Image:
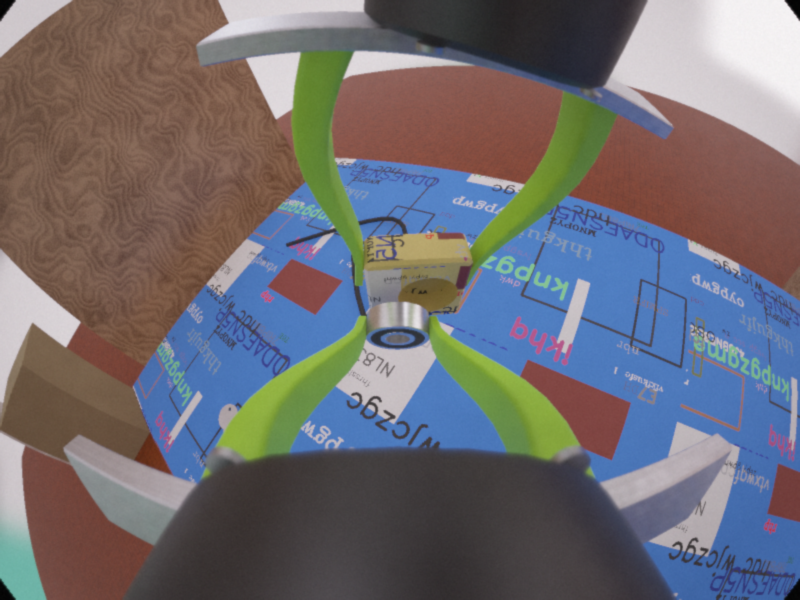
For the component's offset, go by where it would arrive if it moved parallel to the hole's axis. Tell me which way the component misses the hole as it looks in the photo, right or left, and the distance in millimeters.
Left, 14.9 millimeters
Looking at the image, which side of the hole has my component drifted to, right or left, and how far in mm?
Left, 14.9 mm
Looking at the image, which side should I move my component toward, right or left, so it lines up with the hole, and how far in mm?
Right, 14.9 mm
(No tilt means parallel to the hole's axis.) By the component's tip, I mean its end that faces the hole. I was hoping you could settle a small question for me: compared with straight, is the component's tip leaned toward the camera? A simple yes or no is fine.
Yes
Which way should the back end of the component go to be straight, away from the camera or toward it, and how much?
Toward the camera, 3 degrees.
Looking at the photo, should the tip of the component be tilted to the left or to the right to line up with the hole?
To the left.
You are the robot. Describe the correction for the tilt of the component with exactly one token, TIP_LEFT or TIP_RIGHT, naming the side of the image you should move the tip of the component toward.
TIP_LEFT
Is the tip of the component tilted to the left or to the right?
The tip is tilted to the right.
